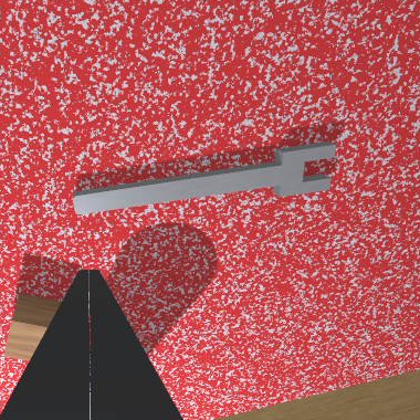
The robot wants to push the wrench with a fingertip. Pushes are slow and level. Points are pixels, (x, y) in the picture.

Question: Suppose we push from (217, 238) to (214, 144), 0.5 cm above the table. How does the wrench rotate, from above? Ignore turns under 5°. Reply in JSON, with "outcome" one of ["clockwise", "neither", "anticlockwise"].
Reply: {"outcome": "anticlockwise"}
